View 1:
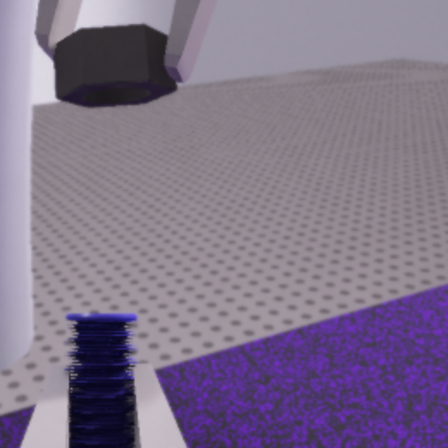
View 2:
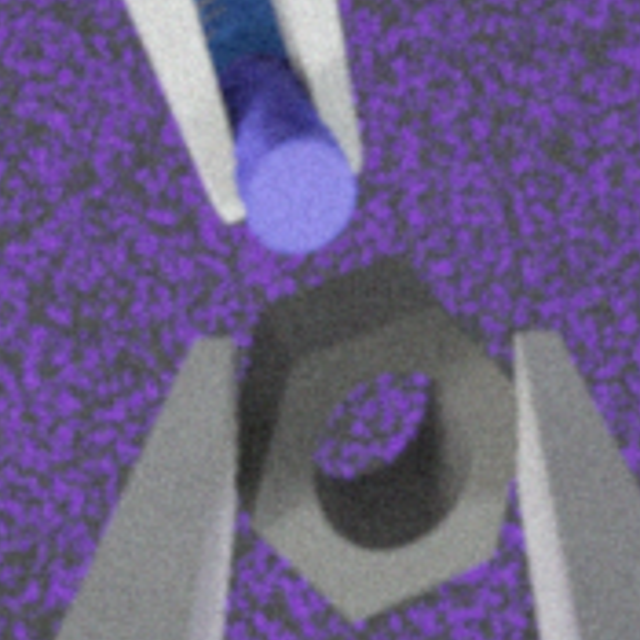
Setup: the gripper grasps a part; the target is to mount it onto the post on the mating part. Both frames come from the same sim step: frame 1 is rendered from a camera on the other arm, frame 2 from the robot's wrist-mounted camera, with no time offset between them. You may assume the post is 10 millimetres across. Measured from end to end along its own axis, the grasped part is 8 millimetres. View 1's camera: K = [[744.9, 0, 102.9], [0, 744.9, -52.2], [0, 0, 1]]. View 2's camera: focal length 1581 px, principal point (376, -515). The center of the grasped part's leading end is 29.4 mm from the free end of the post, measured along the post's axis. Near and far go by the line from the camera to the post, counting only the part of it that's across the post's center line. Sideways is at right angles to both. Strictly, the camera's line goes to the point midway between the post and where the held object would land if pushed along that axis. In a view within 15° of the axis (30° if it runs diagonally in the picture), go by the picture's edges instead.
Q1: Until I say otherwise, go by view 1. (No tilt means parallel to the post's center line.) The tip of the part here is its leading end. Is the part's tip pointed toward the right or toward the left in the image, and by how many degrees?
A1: Toward the right, 4°
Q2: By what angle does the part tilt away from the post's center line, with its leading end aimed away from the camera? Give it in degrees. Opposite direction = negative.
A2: +3
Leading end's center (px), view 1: (116, 95)
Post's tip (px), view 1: (101, 313)
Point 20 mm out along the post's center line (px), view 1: (101, 160)
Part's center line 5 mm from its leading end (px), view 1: (114, 63)
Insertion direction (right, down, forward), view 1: [0.00, 0.90, -0.44]
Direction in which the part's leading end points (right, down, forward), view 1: [0.07, 0.91, -0.40]
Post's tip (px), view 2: (301, 196)
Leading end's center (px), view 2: (355, 394)
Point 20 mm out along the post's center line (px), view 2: (355, 316)
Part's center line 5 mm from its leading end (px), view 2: (377, 432)
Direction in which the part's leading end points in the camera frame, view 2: [-0.29, 0.06, 0.95]
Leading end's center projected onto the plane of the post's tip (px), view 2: (275, 200)
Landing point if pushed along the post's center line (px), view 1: (117, 313)
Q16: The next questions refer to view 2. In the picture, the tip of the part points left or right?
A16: left
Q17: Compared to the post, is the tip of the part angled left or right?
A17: Left.
